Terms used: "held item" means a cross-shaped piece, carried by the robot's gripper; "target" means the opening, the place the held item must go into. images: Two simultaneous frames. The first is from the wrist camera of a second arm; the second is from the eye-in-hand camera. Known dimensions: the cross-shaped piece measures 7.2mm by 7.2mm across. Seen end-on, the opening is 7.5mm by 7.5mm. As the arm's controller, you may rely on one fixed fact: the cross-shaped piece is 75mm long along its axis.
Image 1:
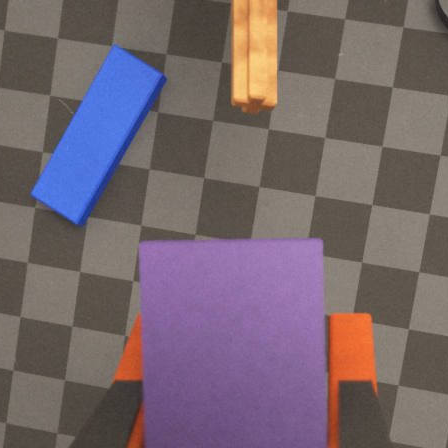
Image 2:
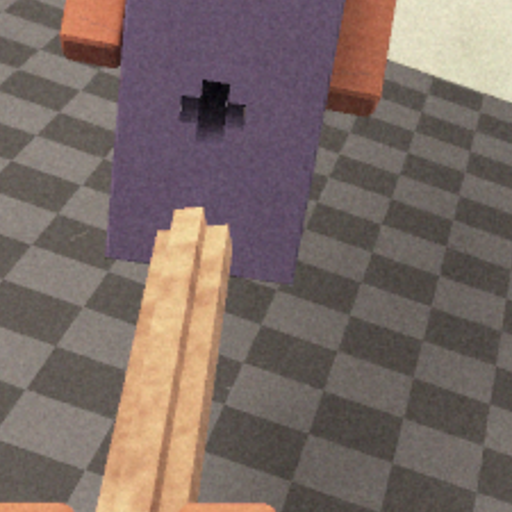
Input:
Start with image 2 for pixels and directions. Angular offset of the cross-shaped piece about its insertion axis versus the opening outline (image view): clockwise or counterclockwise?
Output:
counterclockwise

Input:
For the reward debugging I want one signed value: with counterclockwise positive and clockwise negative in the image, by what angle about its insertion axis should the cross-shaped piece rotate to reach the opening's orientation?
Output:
-16°

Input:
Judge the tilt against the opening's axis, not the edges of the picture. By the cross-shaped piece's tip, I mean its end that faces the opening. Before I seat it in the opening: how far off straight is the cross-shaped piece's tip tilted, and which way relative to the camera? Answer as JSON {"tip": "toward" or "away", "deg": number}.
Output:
{"tip": "toward", "deg": 2}

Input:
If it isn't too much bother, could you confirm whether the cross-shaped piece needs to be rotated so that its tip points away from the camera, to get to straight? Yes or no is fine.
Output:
Yes

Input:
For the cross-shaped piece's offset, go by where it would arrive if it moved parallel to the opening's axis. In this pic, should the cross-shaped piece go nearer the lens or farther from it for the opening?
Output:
Nearer

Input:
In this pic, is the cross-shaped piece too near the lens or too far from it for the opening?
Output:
Too far
